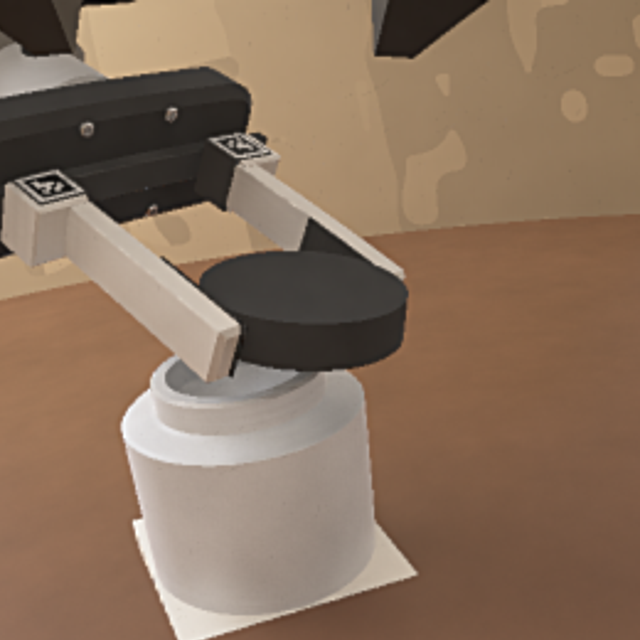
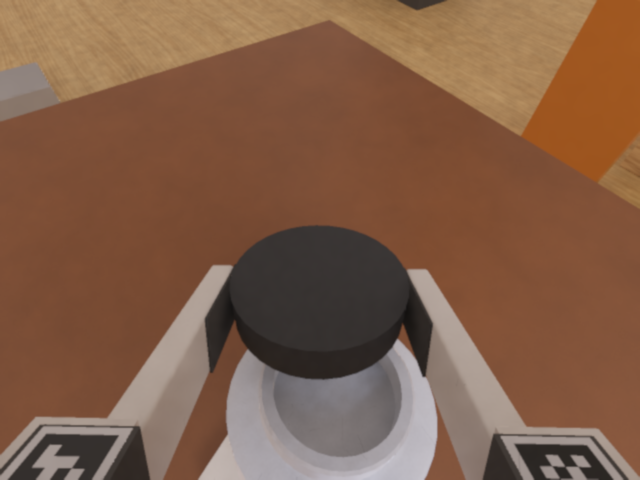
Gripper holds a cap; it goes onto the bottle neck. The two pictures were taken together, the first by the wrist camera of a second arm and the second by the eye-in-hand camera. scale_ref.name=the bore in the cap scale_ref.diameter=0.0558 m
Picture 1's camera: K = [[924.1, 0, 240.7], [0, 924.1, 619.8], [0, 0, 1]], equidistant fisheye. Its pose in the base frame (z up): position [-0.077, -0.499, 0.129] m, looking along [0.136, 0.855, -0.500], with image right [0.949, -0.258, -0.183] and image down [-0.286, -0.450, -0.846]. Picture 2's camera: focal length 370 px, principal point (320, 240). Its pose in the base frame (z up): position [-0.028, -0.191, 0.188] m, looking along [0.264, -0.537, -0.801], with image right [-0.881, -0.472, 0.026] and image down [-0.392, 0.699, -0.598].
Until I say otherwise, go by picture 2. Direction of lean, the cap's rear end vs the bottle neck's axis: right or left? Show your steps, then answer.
Leading end at (319, 304)
10 mm back along its center line: (319, 284)
If it were straight, that would be at (321, 288)
The difference has a component of 3.2 px left
At about 2.95 px/mm, that's 3.2 / 2.95 = 1.1 mm
Its rear end leans asin(1.1 / 10) = 6° that way, so its leading end points right
Final answer: Left
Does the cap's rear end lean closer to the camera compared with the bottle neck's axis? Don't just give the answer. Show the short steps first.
If it were straight, the cap would be seen about 34° from end-on
It's seen about 42° from end-on
Its rear end leans 42 - 34 = 8° farther from the camera, so its leading end points closer to the camera
Final answer: No
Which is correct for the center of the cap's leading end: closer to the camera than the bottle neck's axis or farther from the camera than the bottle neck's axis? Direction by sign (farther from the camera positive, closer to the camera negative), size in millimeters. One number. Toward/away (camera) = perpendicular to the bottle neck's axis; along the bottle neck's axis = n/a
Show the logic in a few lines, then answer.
Picture 2: leading end at (319, 304), bottle neck at (337, 384)
Picture 1: leading end at (301, 327), bottle neck at (235, 366)
Let g be the gap along the axis, d the offset away from picture 2's camera, and s the offset to the right in picture 2
s ≈ -12.5 mm
In picture 2 it looks 22.8 mm out along the axis: 0.41 g + 0.91 d + 0.1 s = 22.8
In picture 1 it looks 8.2 mm out along the axis: 0.92 g - 0.34 d - 0.18 s = 8.2
Solving: g = 13.9 mm, d = 20.2 mm
Final answer: 20.2
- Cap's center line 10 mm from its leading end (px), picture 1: (303, 296)
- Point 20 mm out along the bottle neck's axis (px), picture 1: (225, 305)
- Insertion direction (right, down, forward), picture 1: [0.14, 0.77, 0.62]
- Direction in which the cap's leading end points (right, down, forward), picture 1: [-0.01, 0.75, 0.66]
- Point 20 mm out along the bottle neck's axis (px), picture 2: (346, 357)
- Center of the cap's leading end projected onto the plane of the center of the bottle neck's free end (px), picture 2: (315, 325)
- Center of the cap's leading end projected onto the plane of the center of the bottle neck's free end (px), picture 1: (306, 371)
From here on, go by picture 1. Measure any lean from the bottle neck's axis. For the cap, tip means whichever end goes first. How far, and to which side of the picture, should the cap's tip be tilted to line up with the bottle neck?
9° to the right
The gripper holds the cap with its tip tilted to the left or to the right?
The tip is tilted to the left.
